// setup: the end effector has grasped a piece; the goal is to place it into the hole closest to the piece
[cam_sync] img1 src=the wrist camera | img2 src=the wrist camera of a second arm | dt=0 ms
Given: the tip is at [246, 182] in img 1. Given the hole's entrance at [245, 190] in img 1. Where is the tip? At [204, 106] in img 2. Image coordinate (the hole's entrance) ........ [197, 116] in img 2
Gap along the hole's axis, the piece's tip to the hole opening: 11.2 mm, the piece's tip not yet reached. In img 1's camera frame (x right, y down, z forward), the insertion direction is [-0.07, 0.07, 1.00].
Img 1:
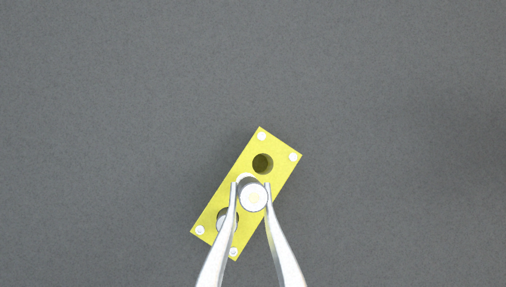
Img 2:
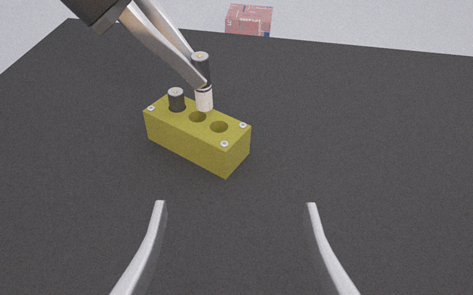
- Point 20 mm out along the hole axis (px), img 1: [246, 194]
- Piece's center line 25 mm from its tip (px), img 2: [202, 83]
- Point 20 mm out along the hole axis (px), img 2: [196, 98]
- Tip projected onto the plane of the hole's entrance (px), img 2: [205, 116]
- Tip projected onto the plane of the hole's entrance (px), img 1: [245, 181]
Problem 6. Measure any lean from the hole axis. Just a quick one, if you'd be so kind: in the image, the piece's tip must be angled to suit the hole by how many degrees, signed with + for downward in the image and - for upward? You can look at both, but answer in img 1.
+2°
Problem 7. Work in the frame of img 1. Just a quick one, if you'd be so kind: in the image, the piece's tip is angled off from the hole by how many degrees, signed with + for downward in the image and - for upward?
-2°
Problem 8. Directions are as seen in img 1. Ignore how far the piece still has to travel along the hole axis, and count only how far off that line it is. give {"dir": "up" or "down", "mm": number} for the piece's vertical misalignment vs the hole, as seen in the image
{"dir": "up", "mm": 6.8}
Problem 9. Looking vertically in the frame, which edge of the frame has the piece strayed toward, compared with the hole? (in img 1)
The top edge
